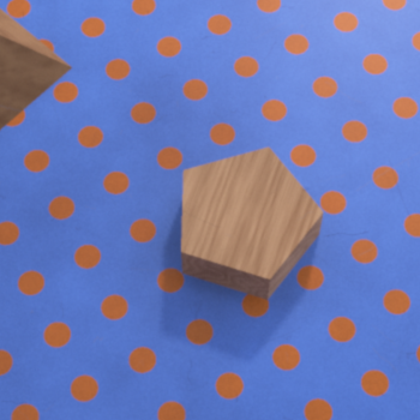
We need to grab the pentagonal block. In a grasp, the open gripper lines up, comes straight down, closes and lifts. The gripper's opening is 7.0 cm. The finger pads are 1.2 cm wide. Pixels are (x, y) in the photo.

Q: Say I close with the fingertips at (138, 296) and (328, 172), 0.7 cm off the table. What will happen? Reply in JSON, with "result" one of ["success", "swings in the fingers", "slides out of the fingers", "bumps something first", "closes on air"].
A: {"result": "success"}
